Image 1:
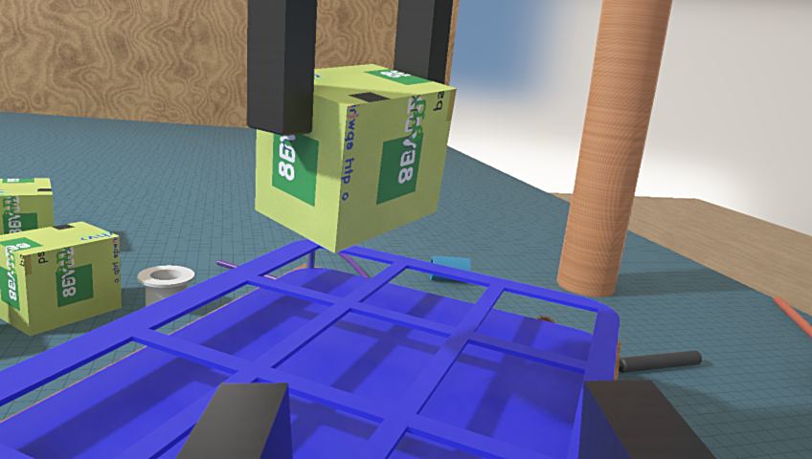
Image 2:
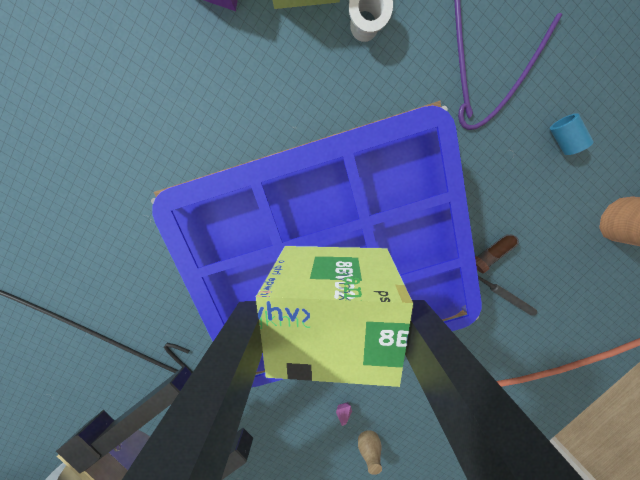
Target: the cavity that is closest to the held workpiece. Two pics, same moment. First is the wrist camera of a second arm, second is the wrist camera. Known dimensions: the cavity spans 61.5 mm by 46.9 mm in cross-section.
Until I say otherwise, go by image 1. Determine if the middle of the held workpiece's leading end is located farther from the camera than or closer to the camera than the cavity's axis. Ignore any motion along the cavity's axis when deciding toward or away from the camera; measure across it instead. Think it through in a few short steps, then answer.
Image 1: leading end at (349, 210), cavity at (368, 349)
Image 2: leading end at (334, 279), cavity at (332, 267)
Let g be the gap along the axis, d the offset away from image 1's camera, and s the offset to the right in image 1
s ≈ -11.5 mm
In image 1 it looks 48.8 mm out along the axis: 0.89 g + 0.46 d + 0.01 s = 48.8
In image 2 it looks -0.2 mm across the axis (right is positive): 0.89 d + 0.46 s = -0.2
Solving: g = 52.0 mm, d = 5.7 mm
So: farther
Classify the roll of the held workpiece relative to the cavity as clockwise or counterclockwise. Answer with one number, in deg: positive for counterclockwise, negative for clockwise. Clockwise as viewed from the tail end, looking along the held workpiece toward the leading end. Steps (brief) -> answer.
Across its leading end, its midline runs from (312, 192) to (390, 230)
Matched to the cavity, that would run from (303, 196) to (399, 225)
So it's rolled about 17° clockwise
So: -17
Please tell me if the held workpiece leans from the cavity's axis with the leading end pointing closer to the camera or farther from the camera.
farther
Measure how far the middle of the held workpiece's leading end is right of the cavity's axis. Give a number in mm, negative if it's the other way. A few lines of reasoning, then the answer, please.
Leading end at (349, 210), cavity at (368, 349)
Gap along the axis ≈ 52.3 mm
Pushed straight in, it lands at (339, 340)
Its miss has a component of 30.0 px left
Scale that way ≈ 2.6 px/mm
Offset = 30.0 / 2.6 = 11.5 mm
So: -11.5
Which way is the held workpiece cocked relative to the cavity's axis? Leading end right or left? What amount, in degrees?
1° left
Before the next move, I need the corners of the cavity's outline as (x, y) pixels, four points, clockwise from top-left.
(270, 367), (350, 307), (451, 334), (394, 407)
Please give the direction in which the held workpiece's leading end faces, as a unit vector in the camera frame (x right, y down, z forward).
[-0.13, 0.89, 0.43]
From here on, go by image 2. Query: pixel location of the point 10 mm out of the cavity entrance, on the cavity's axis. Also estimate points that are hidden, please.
(333, 272)
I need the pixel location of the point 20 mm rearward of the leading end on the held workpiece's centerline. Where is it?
(333, 301)
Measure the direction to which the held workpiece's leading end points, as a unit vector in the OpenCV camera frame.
[0.08, -0.36, 0.93]
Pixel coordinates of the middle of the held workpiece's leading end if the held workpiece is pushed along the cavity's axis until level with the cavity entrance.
(328, 252)
